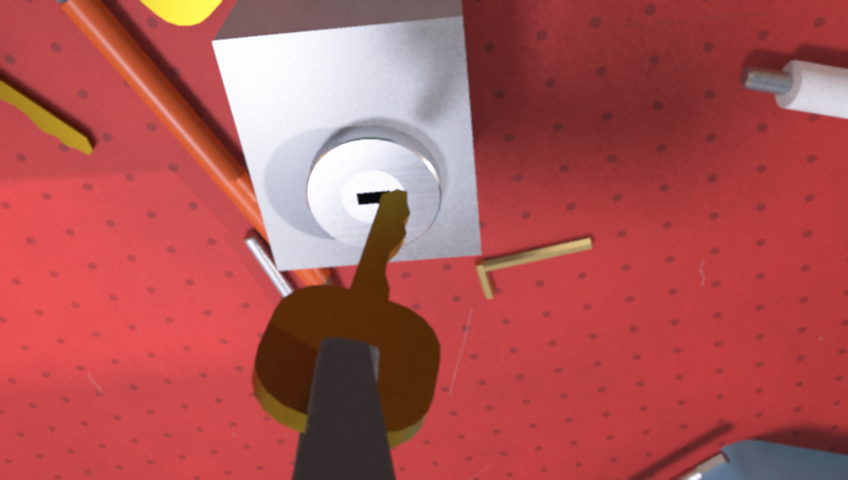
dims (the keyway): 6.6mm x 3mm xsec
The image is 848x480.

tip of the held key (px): [400, 195]
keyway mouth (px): [373, 197]
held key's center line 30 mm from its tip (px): [365, 310]
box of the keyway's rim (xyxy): [355, 189, 391, 205]
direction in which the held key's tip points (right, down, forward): [0.14, -0.59, 0.79]
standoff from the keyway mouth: 11.2 mm
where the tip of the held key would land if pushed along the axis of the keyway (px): [402, 162]
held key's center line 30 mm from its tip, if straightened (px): [393, 311]
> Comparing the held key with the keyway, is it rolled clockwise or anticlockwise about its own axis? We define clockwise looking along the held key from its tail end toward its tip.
clockwise
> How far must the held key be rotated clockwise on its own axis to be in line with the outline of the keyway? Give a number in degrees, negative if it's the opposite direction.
-21
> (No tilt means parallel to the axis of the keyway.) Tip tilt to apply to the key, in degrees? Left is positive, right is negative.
+8°
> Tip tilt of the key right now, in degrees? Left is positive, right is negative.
-8°
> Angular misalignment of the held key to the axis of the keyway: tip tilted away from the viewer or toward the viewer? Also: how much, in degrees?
toward, 1 degree
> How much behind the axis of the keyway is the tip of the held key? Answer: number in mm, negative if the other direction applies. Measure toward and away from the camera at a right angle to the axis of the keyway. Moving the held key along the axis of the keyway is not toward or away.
-8.4
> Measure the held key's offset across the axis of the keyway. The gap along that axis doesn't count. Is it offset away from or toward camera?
Toward
